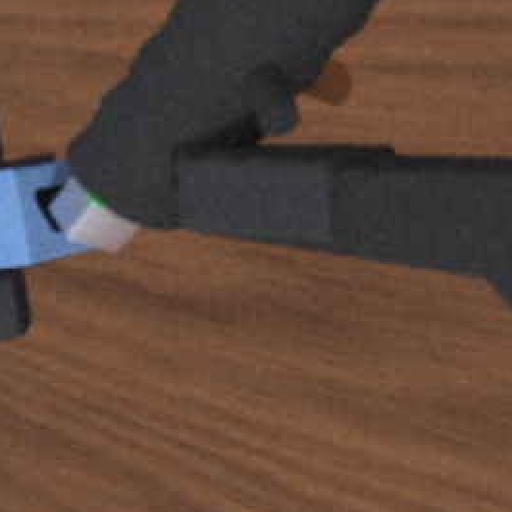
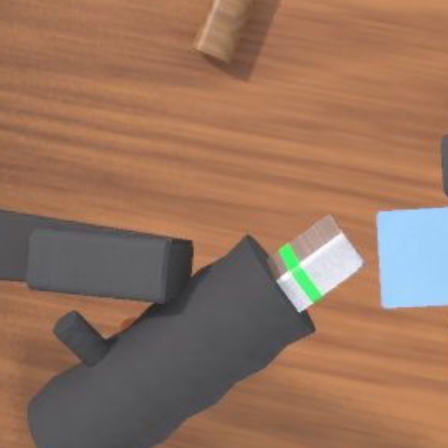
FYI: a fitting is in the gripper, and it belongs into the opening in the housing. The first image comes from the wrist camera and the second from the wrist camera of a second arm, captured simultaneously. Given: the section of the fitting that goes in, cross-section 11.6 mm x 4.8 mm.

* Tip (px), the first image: (89, 232)
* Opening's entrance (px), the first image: (71, 205)
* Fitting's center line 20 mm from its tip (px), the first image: (174, 127)
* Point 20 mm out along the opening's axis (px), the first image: (191, 188)
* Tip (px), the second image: (344, 235)
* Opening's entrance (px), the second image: (380, 260)
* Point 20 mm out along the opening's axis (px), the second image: (233, 268)
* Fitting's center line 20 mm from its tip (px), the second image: (224, 323)
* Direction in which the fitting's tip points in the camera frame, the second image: [0.81, -0.59, -0.06]
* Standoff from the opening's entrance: 4.5 mm
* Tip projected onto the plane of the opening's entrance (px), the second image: (378, 233)
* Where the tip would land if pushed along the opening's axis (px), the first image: (64, 235)
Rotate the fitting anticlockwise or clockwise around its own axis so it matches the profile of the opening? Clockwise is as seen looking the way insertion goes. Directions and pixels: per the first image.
Anticlockwise
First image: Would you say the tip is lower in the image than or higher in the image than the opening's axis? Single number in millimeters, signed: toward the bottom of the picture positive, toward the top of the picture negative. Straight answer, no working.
3.7
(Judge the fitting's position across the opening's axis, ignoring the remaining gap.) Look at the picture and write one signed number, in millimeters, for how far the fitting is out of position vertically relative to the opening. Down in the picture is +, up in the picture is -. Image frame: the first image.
+3.7 mm
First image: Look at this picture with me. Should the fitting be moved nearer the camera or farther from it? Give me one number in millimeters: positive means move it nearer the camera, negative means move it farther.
-2.0 mm
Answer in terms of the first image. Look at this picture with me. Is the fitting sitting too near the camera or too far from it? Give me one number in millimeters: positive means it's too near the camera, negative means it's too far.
+2.0 mm
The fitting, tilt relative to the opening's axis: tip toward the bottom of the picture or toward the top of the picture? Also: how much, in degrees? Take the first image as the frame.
33° down
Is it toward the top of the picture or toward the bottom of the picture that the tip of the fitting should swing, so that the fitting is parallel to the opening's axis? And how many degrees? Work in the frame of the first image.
33° up
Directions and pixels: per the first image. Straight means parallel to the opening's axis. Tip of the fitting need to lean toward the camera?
Yes
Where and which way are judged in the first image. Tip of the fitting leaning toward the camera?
No
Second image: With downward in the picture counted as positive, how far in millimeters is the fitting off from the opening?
-3.6 mm
